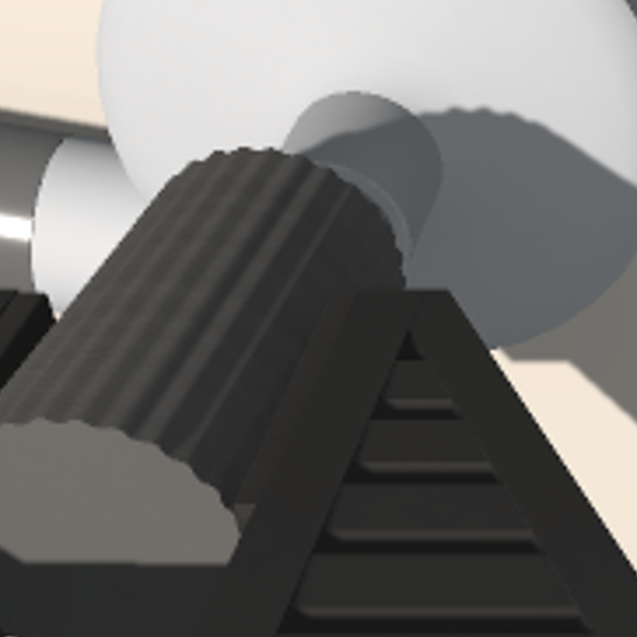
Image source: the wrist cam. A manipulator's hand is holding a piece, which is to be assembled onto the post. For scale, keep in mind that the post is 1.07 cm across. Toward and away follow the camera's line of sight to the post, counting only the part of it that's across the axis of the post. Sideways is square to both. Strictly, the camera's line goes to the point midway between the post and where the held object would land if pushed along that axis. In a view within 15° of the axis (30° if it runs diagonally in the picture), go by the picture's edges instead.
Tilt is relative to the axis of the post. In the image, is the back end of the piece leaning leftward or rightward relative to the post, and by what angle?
Leftward, 2.1°

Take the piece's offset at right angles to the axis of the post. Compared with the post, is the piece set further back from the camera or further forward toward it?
Further forward

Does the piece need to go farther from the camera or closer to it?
Farther from the camera, by 2.8 mm.

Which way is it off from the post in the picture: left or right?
Left
